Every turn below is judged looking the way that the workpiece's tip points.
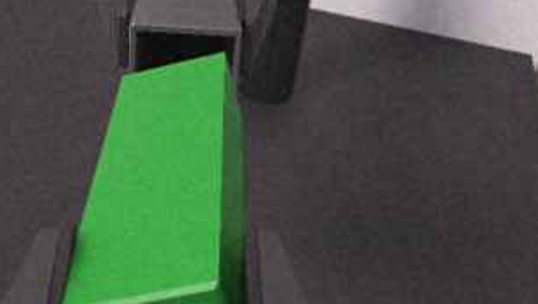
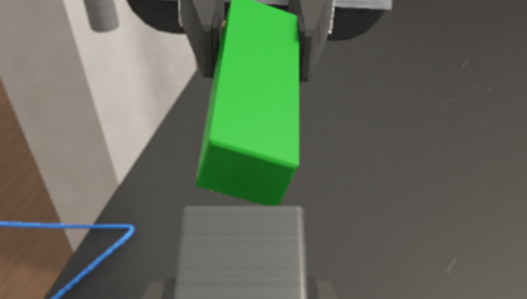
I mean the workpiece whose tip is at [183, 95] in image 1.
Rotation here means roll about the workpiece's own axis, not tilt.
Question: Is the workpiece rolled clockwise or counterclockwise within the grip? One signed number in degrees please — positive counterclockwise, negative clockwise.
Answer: 15.8
